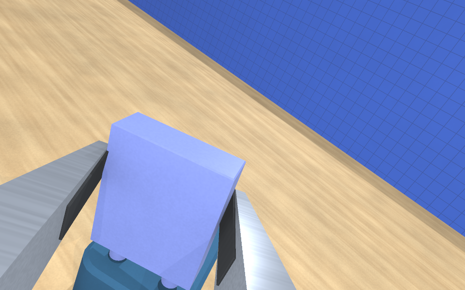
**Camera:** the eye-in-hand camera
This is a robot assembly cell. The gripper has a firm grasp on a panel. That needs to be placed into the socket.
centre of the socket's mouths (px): (142, 270)
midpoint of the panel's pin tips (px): (143, 267)
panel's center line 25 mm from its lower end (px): (159, 216)
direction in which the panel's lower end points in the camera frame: [-0.32, 0.84, 0.43]
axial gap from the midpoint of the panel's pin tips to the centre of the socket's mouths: 0.13 cm
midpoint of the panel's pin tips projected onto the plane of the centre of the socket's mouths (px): (142, 270)
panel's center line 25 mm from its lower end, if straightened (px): (165, 219)
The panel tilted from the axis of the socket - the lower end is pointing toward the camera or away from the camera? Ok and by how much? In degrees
toward, 1°
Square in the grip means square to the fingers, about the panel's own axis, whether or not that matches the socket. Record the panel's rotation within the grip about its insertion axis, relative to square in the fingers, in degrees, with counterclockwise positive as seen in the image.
-18°
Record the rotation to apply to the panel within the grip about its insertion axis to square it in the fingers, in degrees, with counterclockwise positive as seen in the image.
+18°
